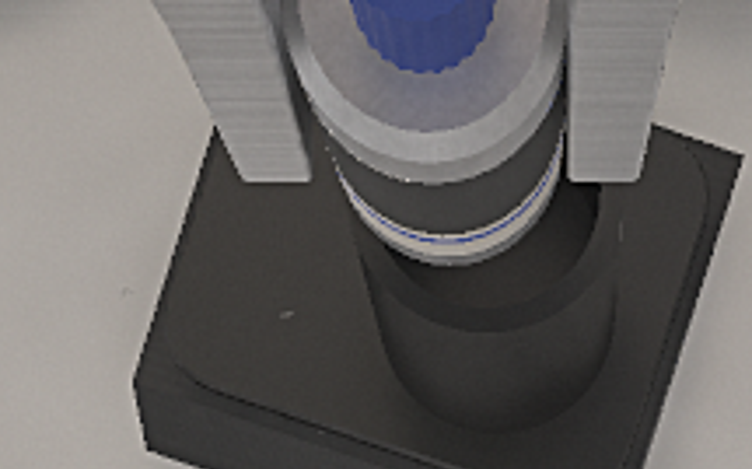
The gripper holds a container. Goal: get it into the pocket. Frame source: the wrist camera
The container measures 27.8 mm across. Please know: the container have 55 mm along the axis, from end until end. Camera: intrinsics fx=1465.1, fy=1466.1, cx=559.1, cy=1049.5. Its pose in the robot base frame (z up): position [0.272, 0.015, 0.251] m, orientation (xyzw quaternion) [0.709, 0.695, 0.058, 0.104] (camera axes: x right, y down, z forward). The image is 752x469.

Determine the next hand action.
Swing the container's tail end 13° away from the camera, pivoting on its leading end. Move the container 3.9 mm right and 1.5 mm toward the camera. Then push it straight in.

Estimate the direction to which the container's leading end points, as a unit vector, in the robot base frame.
[-0.03, -0.08, -1.00]

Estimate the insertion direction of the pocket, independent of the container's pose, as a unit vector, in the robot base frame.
[0.19, -0.07, -0.98]

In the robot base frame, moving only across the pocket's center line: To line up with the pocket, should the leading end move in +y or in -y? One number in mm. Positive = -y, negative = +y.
-4.0

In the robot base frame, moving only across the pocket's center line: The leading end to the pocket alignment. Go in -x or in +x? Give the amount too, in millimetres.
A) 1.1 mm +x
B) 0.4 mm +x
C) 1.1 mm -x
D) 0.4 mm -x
A

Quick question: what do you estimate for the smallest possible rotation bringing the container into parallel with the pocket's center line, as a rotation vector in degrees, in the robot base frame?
[0, -13, 1]
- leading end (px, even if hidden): [449, 144]
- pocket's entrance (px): [485, 190]
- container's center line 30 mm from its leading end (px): [432, 45]
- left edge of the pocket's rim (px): [371, 203]
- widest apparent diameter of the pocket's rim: 235 px
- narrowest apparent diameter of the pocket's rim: 228 px
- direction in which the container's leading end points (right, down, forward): [-0.01, -0.26, 0.97]
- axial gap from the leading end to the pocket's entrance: 8.4 mm
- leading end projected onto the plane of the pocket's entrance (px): [454, 182]
